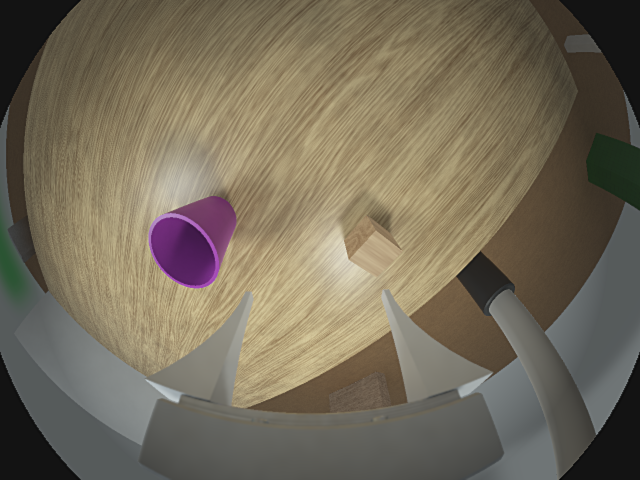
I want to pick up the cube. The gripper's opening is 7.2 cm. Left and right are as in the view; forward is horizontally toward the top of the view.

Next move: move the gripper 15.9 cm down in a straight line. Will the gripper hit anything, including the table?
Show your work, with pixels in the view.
Path of the gripper's tip: (317, 295) to (315, 201)
Height above the table: 13.9 cm to -2.1 cm
After 14.0 cm, a finger hits the table at (348, 205).
Answer: Yes
